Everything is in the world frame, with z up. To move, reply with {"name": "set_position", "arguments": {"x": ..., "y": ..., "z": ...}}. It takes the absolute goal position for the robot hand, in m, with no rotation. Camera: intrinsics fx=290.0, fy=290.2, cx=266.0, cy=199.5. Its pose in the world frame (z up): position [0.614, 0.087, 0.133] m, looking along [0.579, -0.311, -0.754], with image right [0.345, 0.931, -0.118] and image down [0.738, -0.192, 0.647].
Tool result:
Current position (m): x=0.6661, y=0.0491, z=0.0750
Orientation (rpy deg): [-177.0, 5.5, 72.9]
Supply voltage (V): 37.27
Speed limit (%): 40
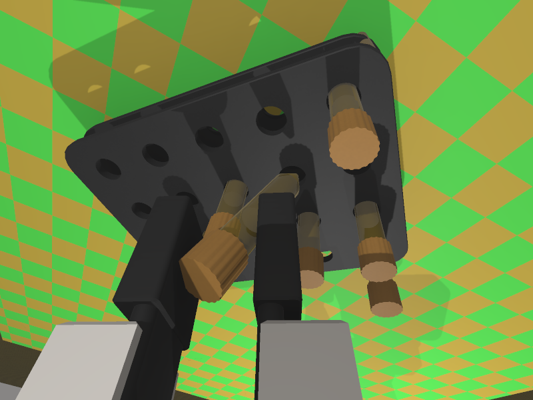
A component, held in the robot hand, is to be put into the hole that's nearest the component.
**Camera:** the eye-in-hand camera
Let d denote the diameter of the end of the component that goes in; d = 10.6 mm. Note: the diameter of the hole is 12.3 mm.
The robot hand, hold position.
{"name": "set_position", "arguments": {"x": 0.6661, "y": 0.0491, "z": 0.0750}}
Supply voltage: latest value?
37.27 V
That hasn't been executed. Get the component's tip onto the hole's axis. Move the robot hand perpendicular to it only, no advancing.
{"name": "set_position", "arguments": {"x": 0.6737, "y": 0.0449, "z": 0.0750}}
